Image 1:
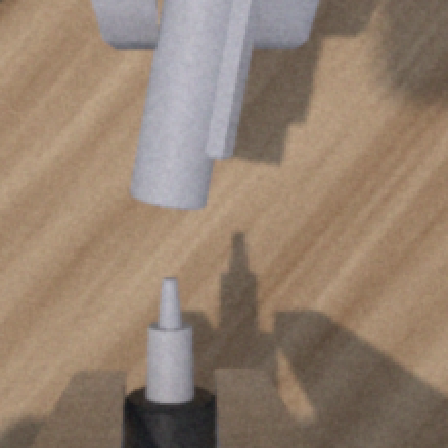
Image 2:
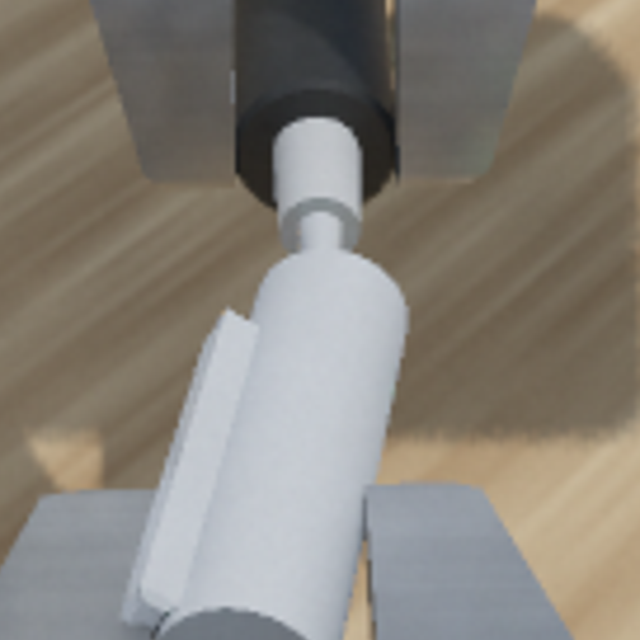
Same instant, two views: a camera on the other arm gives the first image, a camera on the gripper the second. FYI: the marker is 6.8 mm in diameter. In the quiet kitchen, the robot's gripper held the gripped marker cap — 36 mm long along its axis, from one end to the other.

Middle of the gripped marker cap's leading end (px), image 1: (167,200)
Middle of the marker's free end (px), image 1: (169,278)
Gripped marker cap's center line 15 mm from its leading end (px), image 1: (187,91)
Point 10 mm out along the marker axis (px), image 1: (169,208)
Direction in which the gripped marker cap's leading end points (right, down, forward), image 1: [-0.18, 0.98, 0.10]
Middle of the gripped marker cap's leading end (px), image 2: (332,311)
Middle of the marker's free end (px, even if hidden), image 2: (322,285)
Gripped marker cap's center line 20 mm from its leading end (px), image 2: (285,497)
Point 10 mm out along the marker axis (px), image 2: (326,373)
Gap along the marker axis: 12.1 mm
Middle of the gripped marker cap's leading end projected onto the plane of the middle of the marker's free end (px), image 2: (326,207)
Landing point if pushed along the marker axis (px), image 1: (167,289)
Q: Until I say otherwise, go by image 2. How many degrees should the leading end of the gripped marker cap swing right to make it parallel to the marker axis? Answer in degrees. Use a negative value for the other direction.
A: -10
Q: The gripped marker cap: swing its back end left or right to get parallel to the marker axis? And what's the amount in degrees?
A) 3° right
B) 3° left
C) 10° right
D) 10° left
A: C
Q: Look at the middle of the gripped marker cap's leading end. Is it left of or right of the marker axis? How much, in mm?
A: 0.6 mm right
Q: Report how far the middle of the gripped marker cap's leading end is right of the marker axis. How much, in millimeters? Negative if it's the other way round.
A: 0.6
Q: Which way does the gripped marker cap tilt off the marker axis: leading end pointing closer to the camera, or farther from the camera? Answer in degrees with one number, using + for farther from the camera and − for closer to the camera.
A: 4
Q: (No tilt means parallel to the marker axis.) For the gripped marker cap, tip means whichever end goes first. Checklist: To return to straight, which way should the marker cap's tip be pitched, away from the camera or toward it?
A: The tip should be pitched 4° toward the camera.
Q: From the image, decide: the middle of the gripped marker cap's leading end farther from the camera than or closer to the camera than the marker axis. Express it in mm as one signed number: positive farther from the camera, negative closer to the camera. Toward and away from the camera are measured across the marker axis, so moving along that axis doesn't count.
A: -7.0
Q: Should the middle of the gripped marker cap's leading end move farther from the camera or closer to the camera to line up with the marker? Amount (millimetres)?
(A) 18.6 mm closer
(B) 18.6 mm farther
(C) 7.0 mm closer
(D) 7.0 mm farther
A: D
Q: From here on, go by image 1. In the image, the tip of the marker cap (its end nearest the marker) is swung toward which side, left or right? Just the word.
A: left
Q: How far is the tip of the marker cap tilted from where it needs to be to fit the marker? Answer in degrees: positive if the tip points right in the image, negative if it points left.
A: -10°
